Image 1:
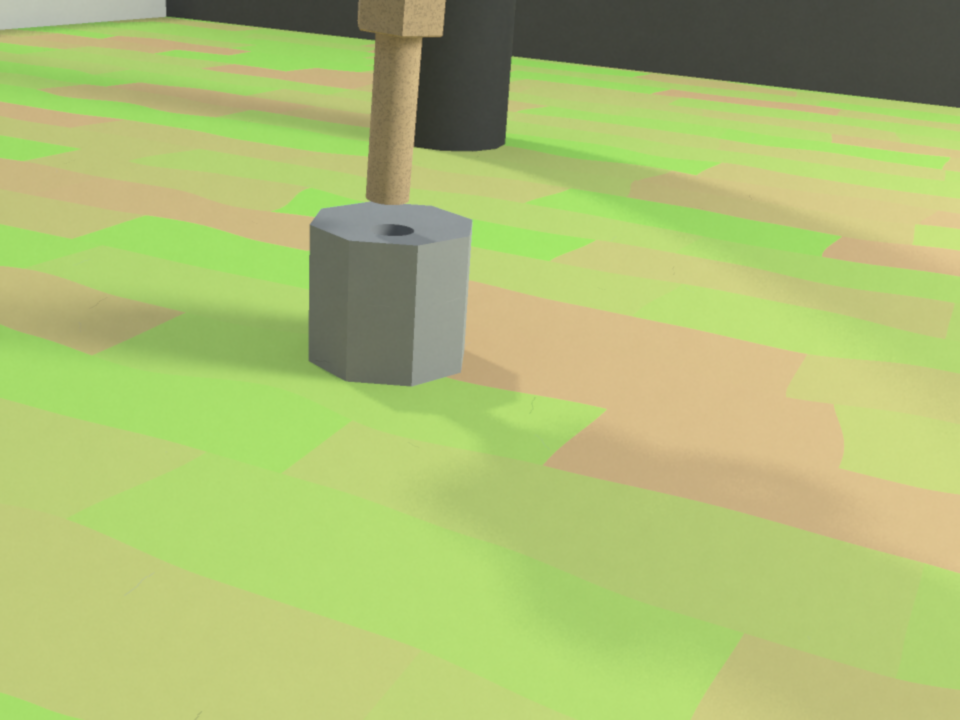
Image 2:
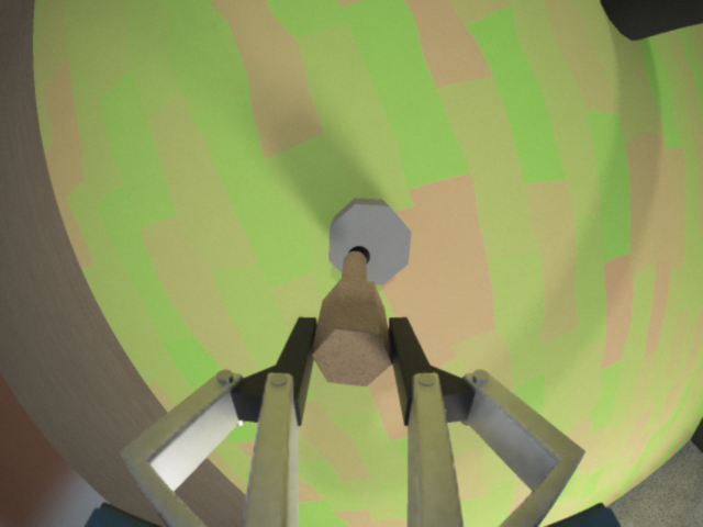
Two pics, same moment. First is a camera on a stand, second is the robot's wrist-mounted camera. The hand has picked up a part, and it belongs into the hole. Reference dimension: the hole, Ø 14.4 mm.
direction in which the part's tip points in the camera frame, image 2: [0.02, -0.37, 0.93]
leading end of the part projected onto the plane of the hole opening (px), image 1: (386, 231)
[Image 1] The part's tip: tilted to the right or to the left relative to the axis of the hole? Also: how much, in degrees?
2 degrees left
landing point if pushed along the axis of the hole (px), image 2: (354, 257)
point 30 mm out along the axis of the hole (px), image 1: (395, 136)
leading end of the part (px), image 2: (354, 262)
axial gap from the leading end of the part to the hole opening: 11 mm
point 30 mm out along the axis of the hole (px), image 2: (359, 272)
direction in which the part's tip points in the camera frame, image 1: [-0.10, 0.90, 0.42]
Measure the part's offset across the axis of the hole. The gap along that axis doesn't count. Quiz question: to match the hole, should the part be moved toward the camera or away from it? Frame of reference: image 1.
Away from it
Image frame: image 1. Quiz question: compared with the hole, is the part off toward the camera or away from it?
Toward it
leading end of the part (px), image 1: (387, 198)
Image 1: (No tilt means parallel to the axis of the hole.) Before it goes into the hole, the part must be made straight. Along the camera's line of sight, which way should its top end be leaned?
Away from the camera
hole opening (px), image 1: (391, 229)
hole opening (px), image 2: (358, 256)
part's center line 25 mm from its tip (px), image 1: (392, 119)
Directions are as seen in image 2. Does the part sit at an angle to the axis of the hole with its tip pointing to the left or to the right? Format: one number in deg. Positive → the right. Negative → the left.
1
